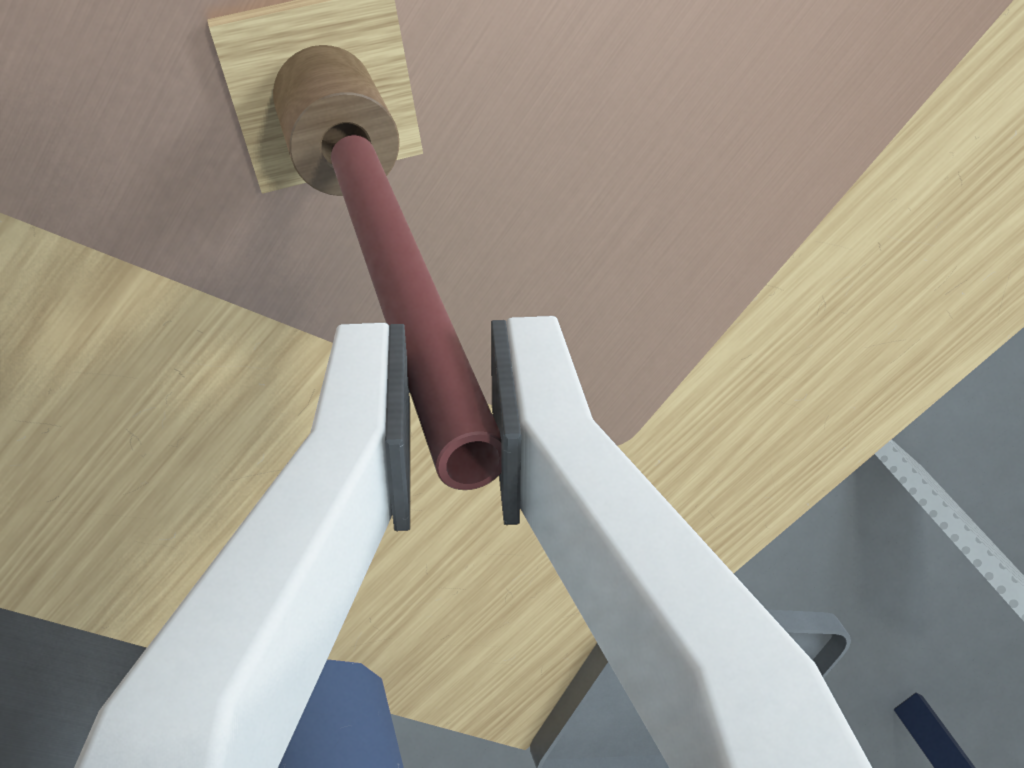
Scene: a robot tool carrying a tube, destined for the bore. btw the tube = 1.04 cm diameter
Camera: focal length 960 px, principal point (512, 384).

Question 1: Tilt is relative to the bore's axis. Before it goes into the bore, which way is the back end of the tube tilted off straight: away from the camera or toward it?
The back end is tilted 4° toward the camera.
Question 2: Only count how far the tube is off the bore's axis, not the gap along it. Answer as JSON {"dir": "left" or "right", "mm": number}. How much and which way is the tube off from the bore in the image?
{"dir": "right", "mm": 1}
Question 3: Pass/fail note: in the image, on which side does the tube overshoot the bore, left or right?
Right
